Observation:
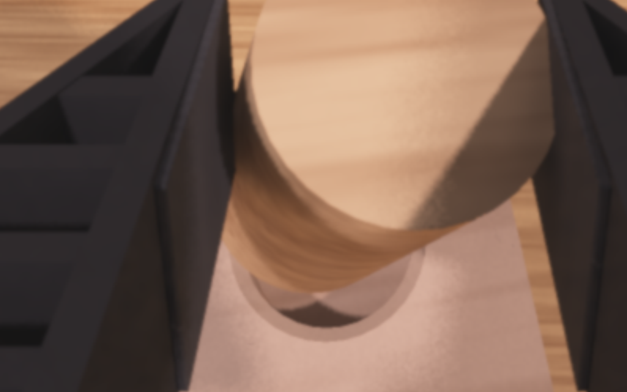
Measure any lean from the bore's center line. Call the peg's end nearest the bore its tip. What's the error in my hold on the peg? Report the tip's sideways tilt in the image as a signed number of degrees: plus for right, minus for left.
-12°
